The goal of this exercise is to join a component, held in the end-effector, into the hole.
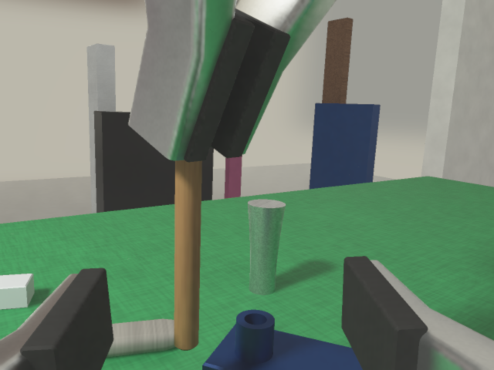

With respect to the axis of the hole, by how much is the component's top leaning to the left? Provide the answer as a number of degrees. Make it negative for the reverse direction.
0
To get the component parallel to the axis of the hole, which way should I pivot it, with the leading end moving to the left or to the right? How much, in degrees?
0°
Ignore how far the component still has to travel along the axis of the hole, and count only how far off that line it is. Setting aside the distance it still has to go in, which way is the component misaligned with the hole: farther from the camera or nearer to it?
Nearer
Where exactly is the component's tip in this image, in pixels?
(186, 345)
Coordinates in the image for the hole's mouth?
(255, 318)
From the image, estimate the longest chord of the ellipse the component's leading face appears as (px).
18 px
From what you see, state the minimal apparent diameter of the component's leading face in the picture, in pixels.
10 px
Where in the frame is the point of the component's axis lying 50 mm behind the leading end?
(188, 179)
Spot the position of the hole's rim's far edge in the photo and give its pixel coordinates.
(254, 313)
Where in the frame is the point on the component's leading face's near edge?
(185, 350)
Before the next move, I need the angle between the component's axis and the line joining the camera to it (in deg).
58°
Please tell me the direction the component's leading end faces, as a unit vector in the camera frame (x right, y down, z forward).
[-0.04, 0.98, 0.18]
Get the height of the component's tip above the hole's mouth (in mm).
2 mm
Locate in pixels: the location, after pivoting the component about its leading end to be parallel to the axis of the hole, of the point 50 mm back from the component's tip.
(189, 180)
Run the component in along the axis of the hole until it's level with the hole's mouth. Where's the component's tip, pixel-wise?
(186, 351)
